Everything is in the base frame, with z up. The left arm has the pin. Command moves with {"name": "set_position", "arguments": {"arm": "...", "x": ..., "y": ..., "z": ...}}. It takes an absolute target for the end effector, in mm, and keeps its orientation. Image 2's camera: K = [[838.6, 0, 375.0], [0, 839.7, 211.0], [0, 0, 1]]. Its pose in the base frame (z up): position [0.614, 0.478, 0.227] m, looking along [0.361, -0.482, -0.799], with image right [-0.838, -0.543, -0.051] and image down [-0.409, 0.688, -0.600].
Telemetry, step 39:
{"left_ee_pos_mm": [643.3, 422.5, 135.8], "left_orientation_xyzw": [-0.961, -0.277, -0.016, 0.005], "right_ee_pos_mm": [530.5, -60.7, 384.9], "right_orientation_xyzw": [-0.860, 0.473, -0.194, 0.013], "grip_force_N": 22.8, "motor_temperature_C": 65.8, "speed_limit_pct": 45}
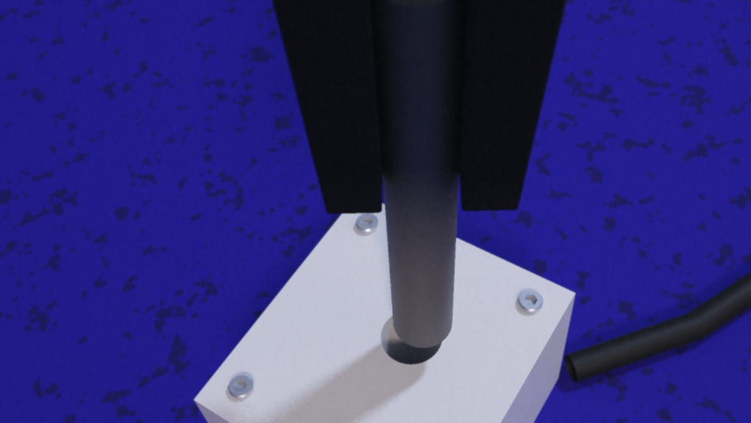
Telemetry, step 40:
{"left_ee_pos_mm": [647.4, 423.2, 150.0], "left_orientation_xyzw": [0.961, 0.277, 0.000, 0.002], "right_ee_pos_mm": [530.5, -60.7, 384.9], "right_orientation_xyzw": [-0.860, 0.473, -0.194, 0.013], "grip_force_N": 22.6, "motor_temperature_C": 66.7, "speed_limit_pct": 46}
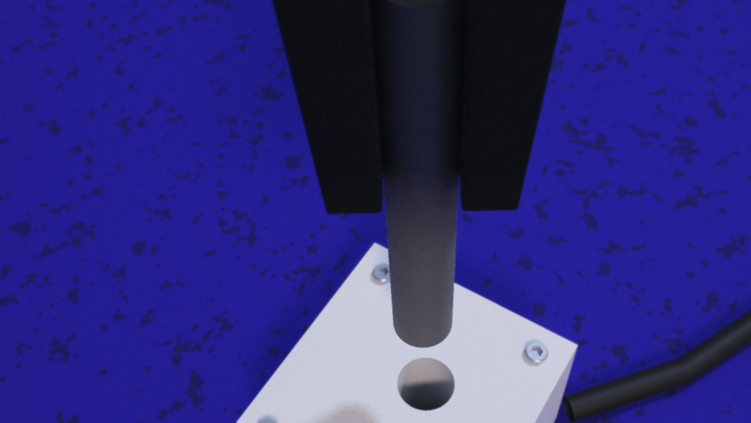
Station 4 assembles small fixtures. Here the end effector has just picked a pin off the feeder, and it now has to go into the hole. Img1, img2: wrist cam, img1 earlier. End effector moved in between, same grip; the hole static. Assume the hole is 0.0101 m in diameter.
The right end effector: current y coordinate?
-60.7 mm
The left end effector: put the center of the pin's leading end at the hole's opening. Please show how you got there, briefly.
Now at [647.4, 423.2, 150.0]
Move by [-0.3, -0.3, -22.3]
x: 647.4 - 0.3 = 647.1
y: 423.2 - 0.3 = 422.9
z: 150.0 - 22.3 = 127.7
Answer: {"name": "set_position", "arguments": {"arm": "left", "x": 647.1, "y": 422.9, "z": 127.7}}
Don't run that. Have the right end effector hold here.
{"name": "set_position", "arguments": {"arm": "right", "x": 530.5, "y": -60.7, "z": 384.9}}
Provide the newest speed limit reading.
46%
